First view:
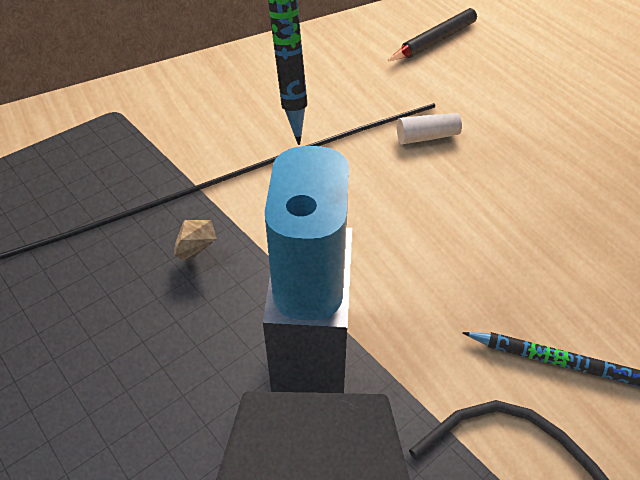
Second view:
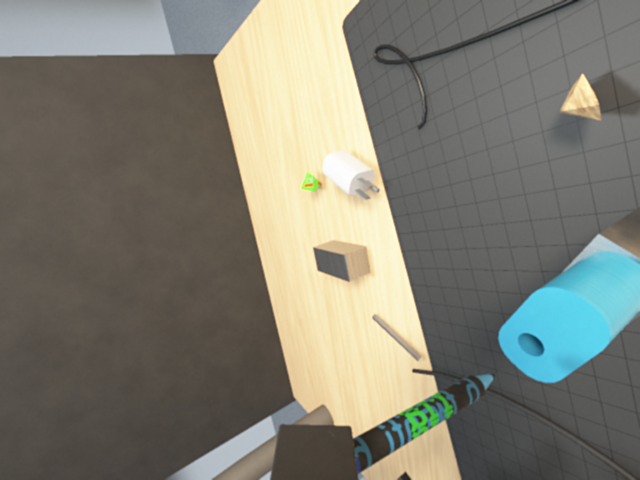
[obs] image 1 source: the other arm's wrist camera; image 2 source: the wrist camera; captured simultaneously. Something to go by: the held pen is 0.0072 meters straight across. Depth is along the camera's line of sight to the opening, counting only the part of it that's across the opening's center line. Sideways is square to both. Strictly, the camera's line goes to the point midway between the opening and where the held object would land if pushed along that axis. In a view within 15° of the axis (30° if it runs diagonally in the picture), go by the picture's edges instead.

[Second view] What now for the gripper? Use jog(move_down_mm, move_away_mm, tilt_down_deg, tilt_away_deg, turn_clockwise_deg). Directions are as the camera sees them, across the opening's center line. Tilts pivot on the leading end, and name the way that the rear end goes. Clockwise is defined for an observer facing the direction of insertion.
jog(0.0, 0.0, 5, 10, 0)
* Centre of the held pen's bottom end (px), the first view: [299, 144]
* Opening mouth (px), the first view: [301, 205]
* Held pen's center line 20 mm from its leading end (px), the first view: [291, 77]
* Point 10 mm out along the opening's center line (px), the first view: [300, 181]
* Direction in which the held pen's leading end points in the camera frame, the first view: [0.08, 0.79, 0.61]
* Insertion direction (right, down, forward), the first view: [0.00, 0.68, 0.74]
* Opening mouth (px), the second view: [530, 344]
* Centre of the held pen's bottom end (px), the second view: [494, 374]
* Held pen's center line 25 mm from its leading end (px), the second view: [450, 400]
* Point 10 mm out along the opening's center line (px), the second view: [516, 356]
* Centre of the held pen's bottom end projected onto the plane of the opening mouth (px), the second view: [530, 344]
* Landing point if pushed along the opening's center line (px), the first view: [301, 205]
